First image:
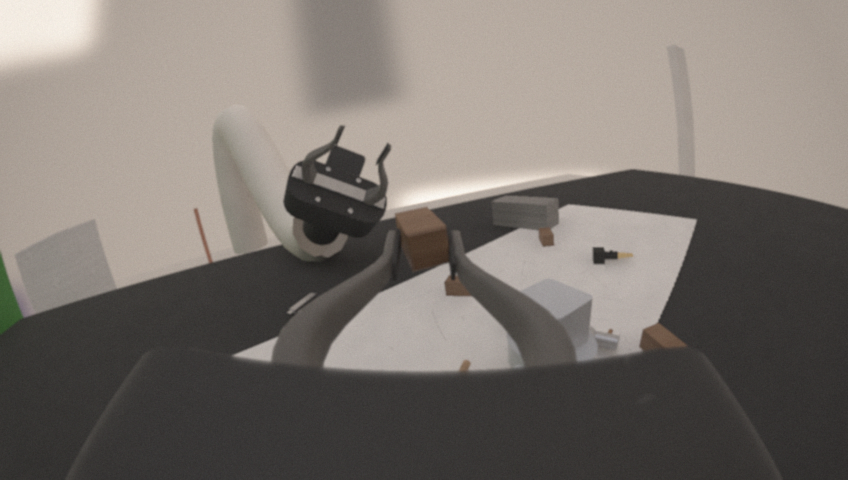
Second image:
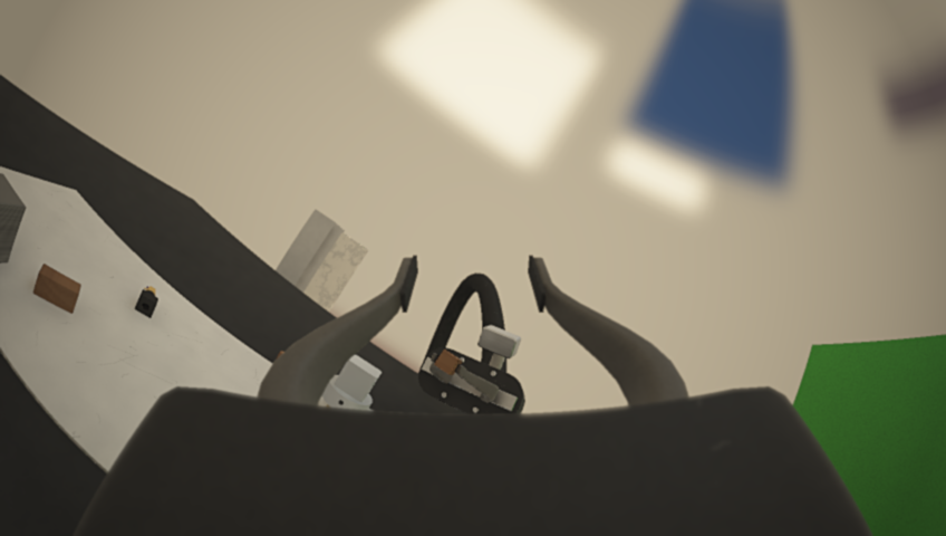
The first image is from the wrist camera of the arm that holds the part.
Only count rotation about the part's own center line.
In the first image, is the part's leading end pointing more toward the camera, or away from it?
away
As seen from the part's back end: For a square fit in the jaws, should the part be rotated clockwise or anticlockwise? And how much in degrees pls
clockwise, 9°
